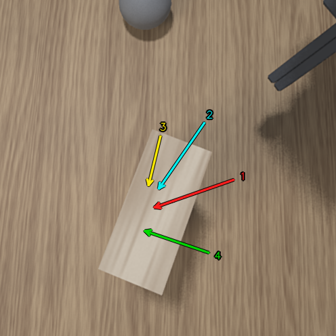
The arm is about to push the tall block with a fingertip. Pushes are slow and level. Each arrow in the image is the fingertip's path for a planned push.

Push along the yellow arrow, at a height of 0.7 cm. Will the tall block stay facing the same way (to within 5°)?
Yes
